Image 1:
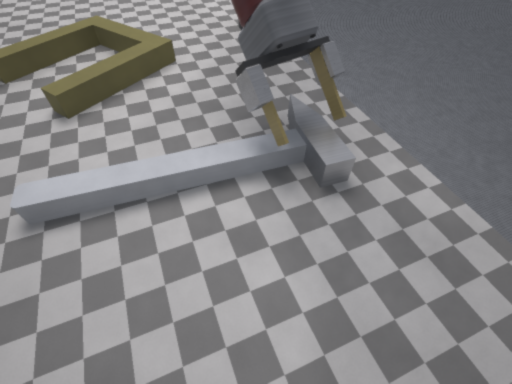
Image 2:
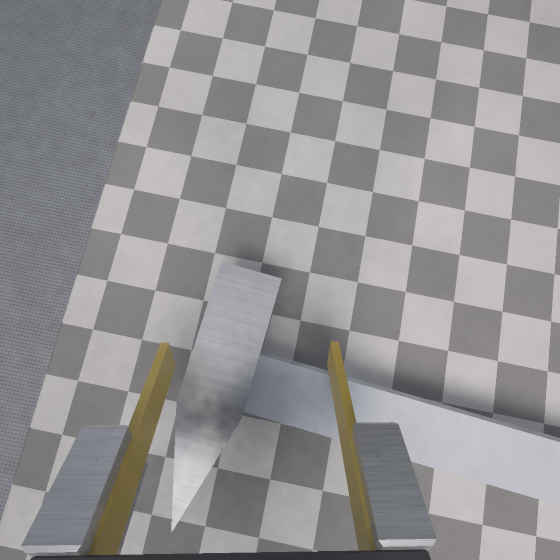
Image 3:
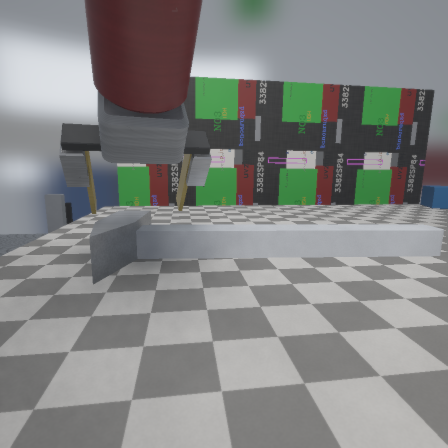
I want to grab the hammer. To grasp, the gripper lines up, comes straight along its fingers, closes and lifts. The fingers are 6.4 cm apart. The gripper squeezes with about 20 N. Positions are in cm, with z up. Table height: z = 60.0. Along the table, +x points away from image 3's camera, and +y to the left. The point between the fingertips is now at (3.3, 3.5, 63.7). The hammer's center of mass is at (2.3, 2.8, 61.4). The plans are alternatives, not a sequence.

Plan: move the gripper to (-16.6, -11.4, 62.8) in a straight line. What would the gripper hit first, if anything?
The U-shaped block

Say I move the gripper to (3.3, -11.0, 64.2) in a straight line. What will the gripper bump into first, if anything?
Nothing

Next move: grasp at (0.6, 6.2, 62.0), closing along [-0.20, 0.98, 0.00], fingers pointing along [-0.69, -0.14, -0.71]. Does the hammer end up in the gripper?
No
